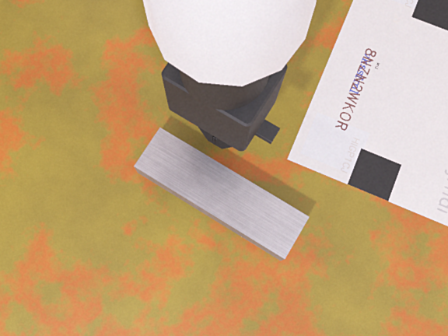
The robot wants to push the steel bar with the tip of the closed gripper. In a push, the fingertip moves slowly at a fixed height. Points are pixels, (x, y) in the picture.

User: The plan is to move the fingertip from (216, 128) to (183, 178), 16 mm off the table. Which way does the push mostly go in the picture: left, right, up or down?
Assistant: down

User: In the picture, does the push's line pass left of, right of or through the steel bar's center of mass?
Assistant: Left of it

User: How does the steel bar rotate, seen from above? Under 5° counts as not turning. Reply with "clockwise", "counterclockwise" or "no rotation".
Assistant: counterclockwise
